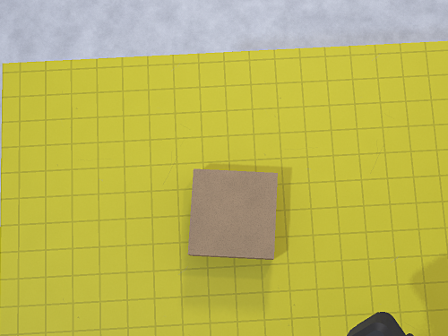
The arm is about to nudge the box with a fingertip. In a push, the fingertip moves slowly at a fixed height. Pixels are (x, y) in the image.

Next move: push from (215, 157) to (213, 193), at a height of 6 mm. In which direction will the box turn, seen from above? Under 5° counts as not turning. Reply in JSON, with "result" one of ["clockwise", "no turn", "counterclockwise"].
{"result": "counterclockwise"}
